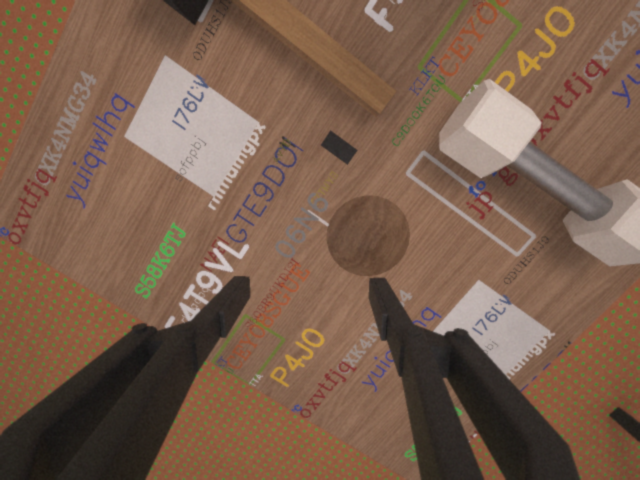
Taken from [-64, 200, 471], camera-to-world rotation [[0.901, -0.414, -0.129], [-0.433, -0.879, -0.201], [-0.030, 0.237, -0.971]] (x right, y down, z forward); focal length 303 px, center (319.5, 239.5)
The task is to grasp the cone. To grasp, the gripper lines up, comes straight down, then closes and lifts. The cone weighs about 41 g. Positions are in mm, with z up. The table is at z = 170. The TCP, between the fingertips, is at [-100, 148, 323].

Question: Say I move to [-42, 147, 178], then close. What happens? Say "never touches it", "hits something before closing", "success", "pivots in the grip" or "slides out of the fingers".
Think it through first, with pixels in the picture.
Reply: Open fingertips: [340, 205] and [405, 206]
Their height above the table: 8 mm
Way in: clear.
The fingers overlap it by 5 mm from their tips.
They meet a corner or a slope.
That's too steep for friction to hold.
Answer: slides out of the fingers

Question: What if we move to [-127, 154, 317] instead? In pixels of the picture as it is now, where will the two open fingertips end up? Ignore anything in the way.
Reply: [205, 293] and [317, 295]

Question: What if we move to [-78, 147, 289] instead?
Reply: [295, 253] and [395, 254]

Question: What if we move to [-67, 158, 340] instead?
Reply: [294, 255] and [433, 256]

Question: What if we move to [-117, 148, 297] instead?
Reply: [236, 281] and [337, 282]

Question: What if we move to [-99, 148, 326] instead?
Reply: [251, 287] and [371, 288]

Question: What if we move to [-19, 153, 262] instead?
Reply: [373, 199] and [464, 200]

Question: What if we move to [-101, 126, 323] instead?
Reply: [268, 322] and [384, 324]

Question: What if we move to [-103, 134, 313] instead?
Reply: [261, 303] and [371, 305]
